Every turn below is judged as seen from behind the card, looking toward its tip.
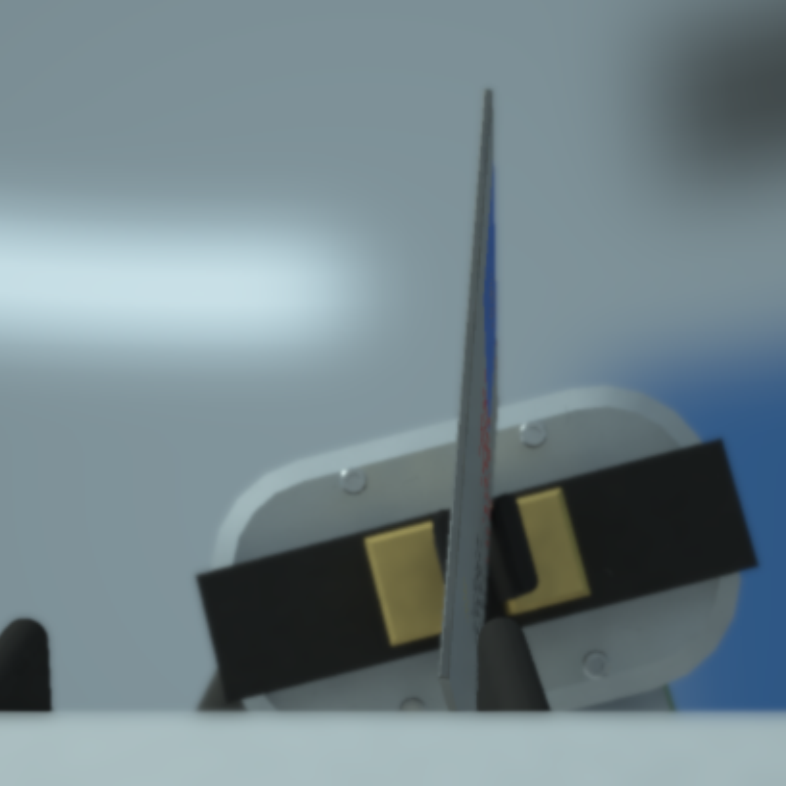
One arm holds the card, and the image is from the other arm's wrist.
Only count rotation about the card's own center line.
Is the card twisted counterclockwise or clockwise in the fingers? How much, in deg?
Counterclockwise, 19°
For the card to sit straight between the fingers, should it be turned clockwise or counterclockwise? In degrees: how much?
Clockwise, 19°
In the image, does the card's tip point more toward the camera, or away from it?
Toward
